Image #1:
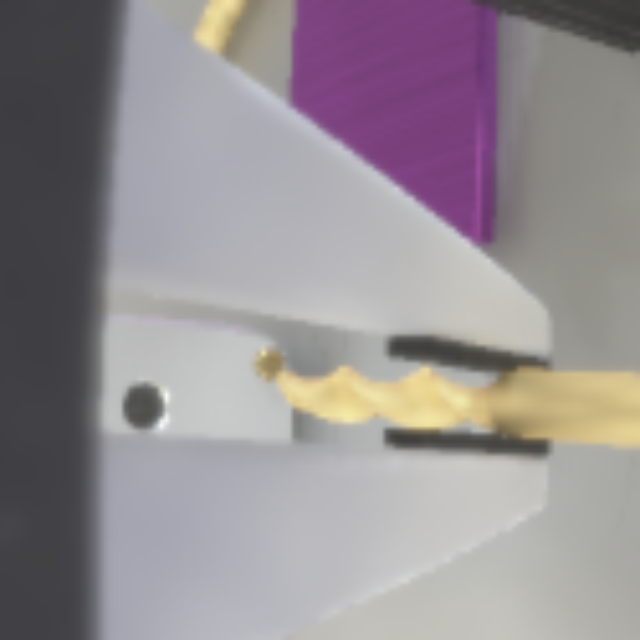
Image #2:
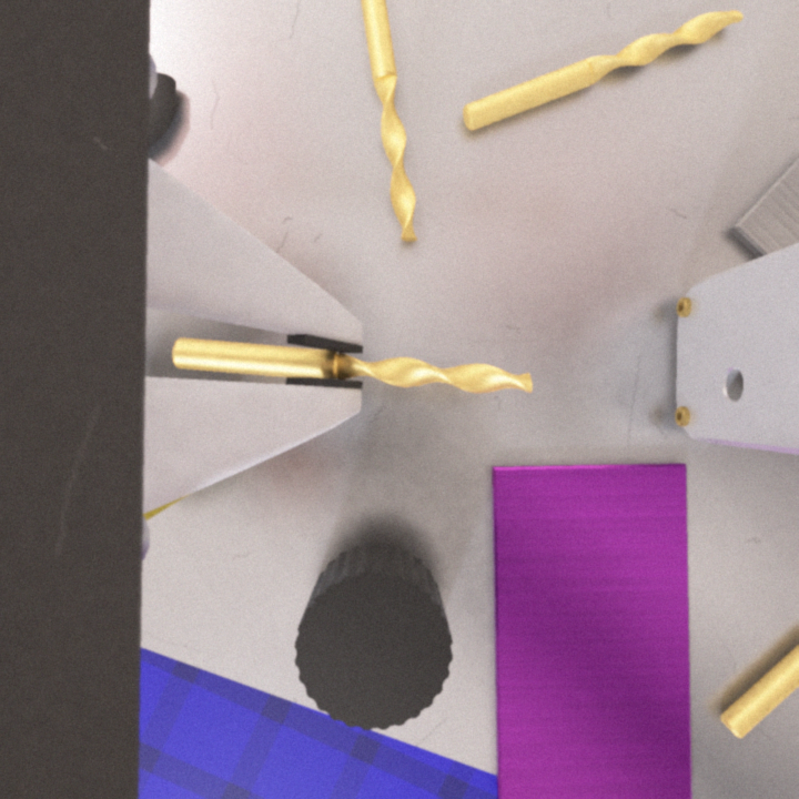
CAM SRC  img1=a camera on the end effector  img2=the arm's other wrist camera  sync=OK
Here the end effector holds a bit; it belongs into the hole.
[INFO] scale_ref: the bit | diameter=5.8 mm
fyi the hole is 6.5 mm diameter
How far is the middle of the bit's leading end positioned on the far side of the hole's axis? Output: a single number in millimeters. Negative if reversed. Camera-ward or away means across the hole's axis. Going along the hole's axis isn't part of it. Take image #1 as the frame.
-1
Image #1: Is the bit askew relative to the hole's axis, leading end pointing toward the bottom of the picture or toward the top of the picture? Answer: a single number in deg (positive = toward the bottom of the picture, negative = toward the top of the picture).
-4
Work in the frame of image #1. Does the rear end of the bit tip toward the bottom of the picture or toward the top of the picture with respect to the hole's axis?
down
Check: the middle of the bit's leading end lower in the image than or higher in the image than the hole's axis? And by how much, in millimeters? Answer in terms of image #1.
0 mm
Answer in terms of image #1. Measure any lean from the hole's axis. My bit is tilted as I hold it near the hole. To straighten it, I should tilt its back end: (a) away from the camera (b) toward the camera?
a
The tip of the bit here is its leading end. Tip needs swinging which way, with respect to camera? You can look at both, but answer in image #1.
Toward the camera.
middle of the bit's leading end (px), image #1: [295, 391]
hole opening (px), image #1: [146, 406]
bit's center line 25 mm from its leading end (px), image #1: [425, 398]
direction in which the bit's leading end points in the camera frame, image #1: [-0.70, -0.08, 0.71]
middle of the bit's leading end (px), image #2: [529, 382]
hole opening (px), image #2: [732, 385]
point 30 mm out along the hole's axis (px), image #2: [583, 382]
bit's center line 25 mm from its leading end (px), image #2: [403, 372]
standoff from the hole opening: 41 mm
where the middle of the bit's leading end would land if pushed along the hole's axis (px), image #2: [735, 386]
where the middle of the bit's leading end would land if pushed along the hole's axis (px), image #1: [140, 404]
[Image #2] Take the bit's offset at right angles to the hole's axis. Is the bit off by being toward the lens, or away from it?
Toward the lens, 1 mm.
